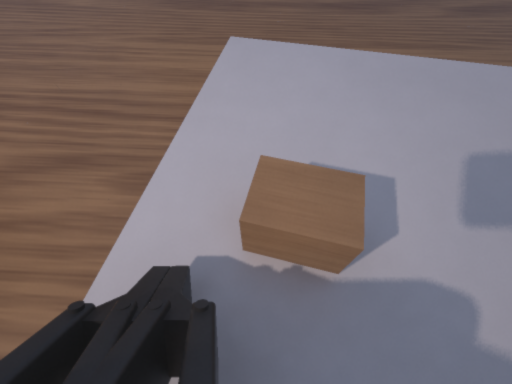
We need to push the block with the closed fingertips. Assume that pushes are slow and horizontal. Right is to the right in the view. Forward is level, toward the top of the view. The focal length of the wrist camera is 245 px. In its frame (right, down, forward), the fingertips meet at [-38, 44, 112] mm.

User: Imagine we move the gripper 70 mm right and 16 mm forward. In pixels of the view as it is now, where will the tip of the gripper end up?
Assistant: [321, 253]

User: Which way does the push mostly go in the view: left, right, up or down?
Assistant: right

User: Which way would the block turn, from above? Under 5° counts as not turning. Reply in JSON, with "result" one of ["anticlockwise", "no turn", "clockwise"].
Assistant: {"result": "anticlockwise"}
